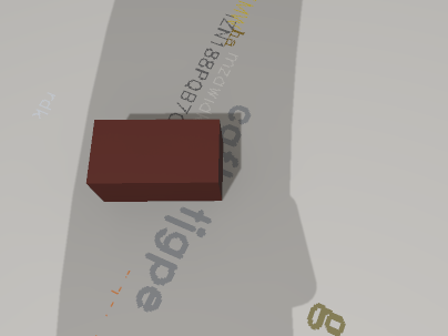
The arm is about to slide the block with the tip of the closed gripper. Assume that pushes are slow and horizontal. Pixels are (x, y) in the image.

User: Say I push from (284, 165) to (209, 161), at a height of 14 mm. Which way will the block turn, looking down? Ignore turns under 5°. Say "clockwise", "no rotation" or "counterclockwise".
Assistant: no rotation
